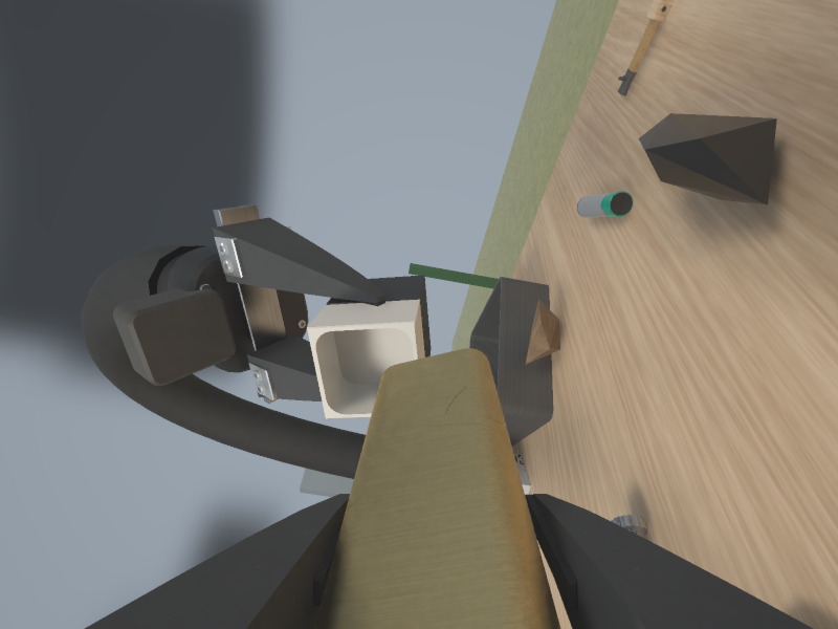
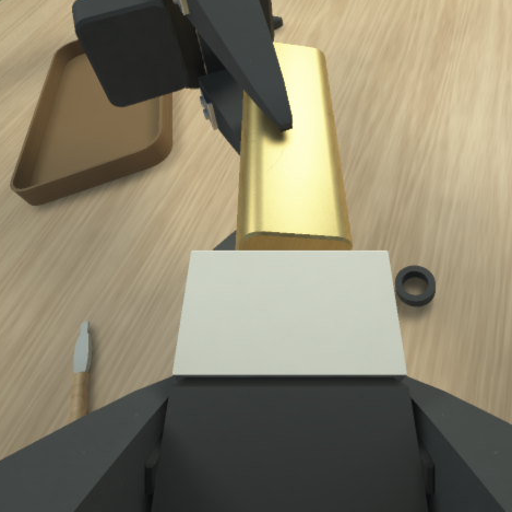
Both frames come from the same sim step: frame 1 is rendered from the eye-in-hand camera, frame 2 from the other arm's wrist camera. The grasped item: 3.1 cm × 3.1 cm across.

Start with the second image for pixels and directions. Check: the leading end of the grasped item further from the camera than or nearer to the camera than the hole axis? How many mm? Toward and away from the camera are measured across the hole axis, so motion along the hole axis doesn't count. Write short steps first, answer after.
The second image: tip at [290, 265], hole at [289, 290]
The first image: tip at [443, 402], hole at [367, 373]
Let g be the gap along the axis, d the offset away from the second image's camera, and s the offset to the right in the second image
s ≈ 0.3 mm
In the second image it looks 6.9 mm out along the axis: 0.91 g - 0.41 d = 6.9
In the first image it looks 23.3 mm across the axis (right is positive): 0.9 d + 0.43 s = 23.3
Solving: g = 19.2 mm, d = 25.7 mm
=> further, 25.7 mm

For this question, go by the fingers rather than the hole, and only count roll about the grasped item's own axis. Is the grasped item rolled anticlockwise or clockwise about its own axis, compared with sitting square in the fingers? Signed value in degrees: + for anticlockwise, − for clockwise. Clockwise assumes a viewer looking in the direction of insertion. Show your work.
Across its tip, its midline runs from [239, 262] to [339, 268]
Square in the fingers, that would run from [239, 268] to [341, 262]
So it's rolled about 13° anticlockwise
=> 13

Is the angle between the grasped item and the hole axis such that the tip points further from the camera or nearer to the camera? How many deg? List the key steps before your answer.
Tip at [290, 265]
50 mm back along its center line: [285, 141]
If it were straight, that would be at [290, 138]
The difference has a component of 3.0 px further from the camera
At about 1.94 px/mm, that's 3.0 / 1.94 = 1.5 mm
Its back end leans asin(1.5 / 50) = 2° that way, so its tip points nearer to the camera
=> nearer, 2°

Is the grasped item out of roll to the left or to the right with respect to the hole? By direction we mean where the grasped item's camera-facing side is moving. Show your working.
Across its tip, its midline runs from [239, 262] to [339, 268]
Matched to the hole, that would run from [239, 267] to [341, 263]
So it's rolled about 10° to the right
=> right

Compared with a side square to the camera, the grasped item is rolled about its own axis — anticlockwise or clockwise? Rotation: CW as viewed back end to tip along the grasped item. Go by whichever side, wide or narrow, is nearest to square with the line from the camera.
anticlockwise

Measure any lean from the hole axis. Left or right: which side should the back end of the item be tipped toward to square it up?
Right

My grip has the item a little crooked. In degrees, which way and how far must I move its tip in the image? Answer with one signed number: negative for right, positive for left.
2°
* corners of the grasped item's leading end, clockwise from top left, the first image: [379, 369], [482, 345], [503, 434], [407, 453]
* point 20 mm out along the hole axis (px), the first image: [355, 407]
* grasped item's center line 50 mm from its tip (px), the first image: [446, 554]
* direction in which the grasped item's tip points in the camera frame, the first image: [0.03, -0.35, 0.94]
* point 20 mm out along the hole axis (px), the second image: [289, 212]
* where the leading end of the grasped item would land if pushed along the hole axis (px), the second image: [290, 331]
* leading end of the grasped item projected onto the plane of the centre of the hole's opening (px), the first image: [443, 370]
